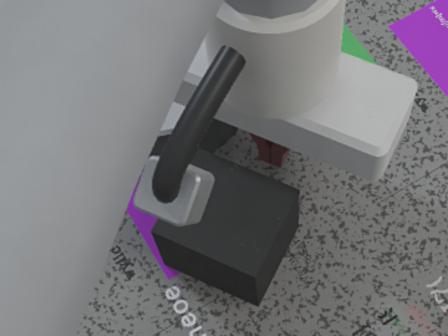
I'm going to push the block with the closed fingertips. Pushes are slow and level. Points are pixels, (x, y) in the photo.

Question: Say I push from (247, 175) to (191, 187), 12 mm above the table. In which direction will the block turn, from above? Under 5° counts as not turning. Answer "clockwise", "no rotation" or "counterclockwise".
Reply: counterclockwise
